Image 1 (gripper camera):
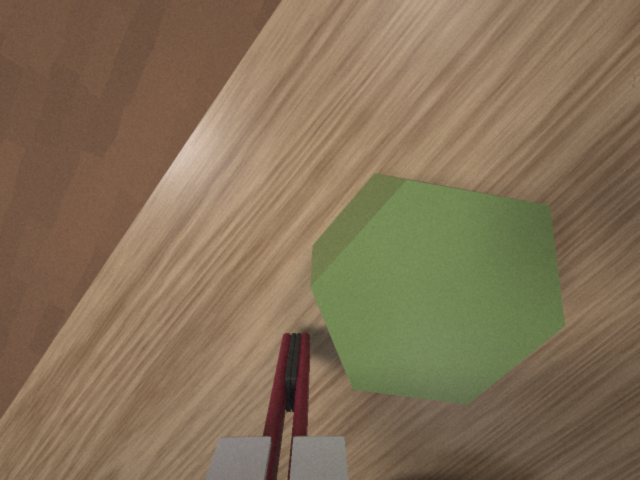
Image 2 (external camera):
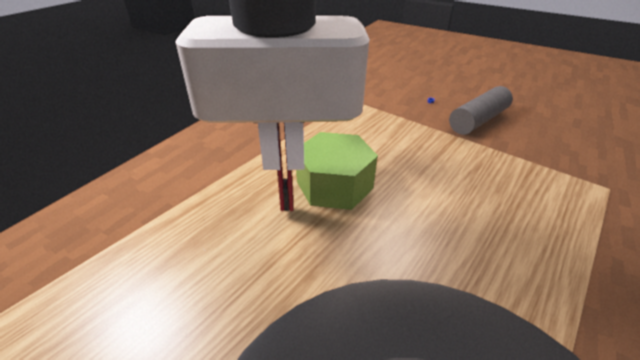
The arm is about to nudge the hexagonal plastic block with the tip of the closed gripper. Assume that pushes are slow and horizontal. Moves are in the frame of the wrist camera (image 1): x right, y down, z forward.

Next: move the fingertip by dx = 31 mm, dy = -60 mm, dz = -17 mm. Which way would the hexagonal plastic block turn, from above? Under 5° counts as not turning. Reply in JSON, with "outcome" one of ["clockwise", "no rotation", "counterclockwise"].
{"outcome": "clockwise"}

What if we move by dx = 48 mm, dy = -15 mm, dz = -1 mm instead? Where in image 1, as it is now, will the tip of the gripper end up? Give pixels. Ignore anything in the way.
[398, 315]

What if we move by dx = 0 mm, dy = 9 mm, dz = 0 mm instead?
[296, 367]

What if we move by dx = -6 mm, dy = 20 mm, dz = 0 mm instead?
[284, 389]

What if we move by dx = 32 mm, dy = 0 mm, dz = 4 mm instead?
[363, 343]
